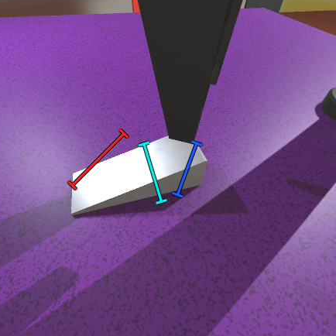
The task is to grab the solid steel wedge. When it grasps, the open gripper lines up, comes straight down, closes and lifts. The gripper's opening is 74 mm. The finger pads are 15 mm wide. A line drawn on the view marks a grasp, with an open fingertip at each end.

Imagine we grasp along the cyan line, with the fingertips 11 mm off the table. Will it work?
Yes
